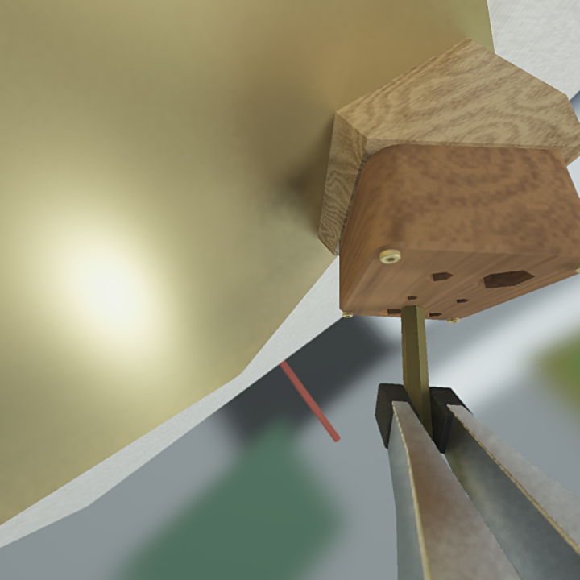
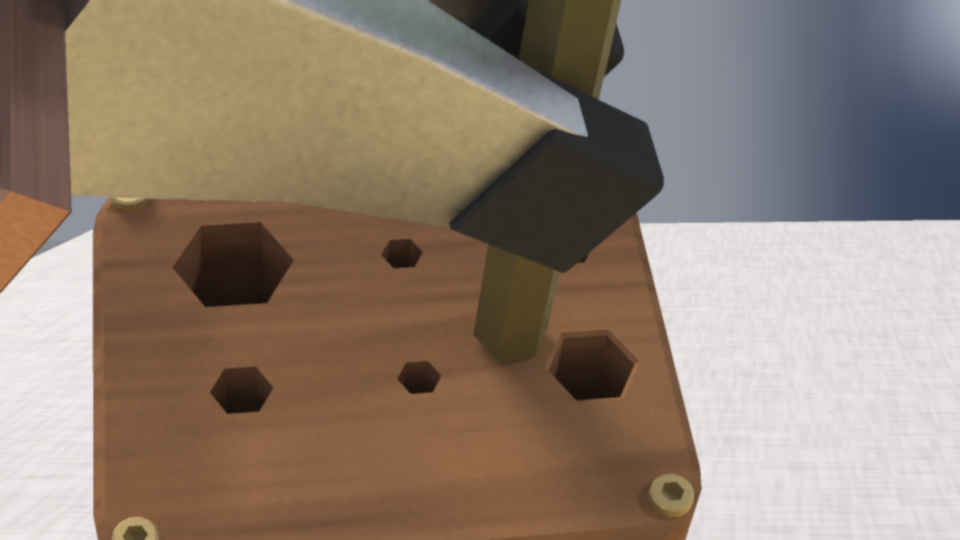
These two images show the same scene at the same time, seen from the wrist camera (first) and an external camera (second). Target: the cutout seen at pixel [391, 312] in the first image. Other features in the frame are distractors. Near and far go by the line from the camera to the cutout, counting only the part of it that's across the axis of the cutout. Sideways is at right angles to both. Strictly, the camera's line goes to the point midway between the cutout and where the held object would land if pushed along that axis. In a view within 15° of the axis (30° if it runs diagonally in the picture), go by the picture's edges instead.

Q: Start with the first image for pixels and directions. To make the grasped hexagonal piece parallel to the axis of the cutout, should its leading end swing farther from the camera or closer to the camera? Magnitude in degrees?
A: 0°
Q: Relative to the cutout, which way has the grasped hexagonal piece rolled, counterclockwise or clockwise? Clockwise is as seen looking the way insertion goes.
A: Counterclockwise
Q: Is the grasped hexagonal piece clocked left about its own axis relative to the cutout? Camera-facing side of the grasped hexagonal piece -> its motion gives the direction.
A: Yes
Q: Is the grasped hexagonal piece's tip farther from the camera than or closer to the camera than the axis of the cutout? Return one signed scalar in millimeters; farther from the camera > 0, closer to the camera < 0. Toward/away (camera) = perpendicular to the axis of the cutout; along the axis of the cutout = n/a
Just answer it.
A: -7.6
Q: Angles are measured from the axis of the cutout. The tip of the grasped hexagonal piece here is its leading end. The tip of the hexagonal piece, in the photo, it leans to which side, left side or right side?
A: right
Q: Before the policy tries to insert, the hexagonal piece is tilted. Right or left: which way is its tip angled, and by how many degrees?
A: Right, 3 degrees
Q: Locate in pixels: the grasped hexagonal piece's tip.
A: (411, 308)
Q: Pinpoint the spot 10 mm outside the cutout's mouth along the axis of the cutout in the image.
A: (393, 331)
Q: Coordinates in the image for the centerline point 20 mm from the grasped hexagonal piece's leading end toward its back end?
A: (414, 349)
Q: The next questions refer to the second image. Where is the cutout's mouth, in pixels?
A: (592, 365)
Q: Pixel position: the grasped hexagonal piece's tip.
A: (510, 333)
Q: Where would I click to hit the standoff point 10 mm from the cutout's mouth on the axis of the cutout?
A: (601, 322)
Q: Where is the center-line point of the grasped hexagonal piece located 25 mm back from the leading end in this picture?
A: (531, 224)
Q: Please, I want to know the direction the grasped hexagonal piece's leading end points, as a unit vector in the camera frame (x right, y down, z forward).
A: [-0.10, 0.59, 0.80]
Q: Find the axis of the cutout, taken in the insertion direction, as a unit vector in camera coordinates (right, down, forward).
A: [-0.07, 0.62, 0.78]
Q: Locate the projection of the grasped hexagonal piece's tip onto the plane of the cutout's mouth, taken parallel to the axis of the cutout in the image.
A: (509, 334)
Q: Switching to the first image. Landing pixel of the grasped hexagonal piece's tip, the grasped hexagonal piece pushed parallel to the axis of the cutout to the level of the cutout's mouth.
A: (411, 307)
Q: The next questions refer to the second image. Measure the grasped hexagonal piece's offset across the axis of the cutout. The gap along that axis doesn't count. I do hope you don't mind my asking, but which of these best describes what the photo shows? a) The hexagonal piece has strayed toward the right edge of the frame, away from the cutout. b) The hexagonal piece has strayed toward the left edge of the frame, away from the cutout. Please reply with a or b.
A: b
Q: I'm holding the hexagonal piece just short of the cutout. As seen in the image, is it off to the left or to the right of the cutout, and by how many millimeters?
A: To the left, 12.0 mm
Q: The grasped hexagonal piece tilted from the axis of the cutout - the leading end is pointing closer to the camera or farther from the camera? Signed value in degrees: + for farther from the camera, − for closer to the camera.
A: +2
